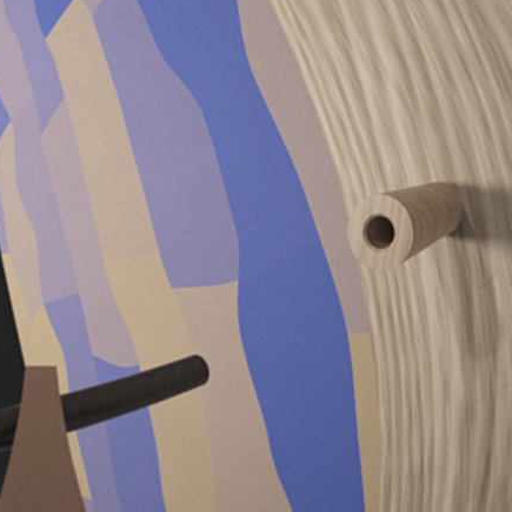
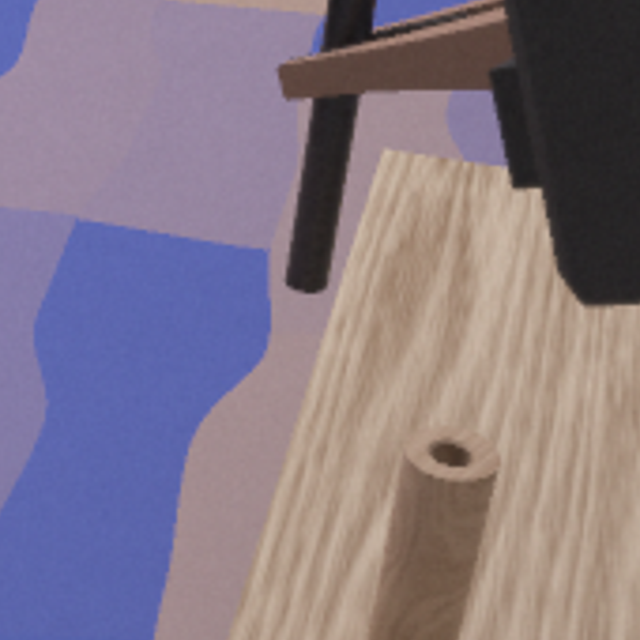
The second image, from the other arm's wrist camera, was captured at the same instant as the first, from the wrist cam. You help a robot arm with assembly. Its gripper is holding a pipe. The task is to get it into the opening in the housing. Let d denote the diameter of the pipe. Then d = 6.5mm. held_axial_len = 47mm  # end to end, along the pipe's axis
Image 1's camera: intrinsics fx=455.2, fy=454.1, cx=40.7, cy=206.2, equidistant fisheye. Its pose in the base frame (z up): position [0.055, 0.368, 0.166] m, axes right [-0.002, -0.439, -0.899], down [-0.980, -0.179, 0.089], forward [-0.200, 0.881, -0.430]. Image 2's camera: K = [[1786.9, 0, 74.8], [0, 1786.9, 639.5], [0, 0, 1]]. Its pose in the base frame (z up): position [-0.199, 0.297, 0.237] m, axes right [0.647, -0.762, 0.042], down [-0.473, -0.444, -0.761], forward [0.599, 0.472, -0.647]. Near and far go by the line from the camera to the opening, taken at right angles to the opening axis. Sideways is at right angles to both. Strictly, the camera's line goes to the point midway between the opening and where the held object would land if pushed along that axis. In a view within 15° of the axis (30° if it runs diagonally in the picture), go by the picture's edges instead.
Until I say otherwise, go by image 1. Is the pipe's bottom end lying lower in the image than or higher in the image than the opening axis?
lower
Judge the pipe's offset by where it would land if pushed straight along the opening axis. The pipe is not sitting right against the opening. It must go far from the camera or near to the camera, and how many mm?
Near to the camera, by 29.5 mm.
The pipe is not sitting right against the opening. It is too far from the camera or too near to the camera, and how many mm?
Too far from the camera, by 29.5 mm.
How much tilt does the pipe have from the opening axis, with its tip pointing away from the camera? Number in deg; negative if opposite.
1
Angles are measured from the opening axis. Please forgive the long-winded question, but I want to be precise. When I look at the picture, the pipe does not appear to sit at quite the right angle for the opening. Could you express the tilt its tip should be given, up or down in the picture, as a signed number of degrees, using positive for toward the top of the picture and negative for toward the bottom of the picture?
+2°
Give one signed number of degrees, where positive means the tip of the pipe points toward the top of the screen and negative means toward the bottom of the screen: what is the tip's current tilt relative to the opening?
-2
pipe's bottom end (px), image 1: (197, 370)
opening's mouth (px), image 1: (379, 232)
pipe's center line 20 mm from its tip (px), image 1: (113, 399)
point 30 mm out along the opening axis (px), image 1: (311, 257)
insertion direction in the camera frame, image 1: [0.90, -0.09, 0.43]
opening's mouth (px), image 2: (452, 452)
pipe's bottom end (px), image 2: (306, 282)
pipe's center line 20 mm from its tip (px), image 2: (327, 155)
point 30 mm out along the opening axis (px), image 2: (486, 293)
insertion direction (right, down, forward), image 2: [-0.04, 0.76, 0.65]
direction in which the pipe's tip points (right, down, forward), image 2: [-0.07, 0.78, 0.62]
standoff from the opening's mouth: 35.7 mm
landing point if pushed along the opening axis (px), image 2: (278, 479)
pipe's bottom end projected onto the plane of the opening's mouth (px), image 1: (298, 323)
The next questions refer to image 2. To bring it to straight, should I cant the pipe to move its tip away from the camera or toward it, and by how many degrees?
Tip away from the camera, 2°
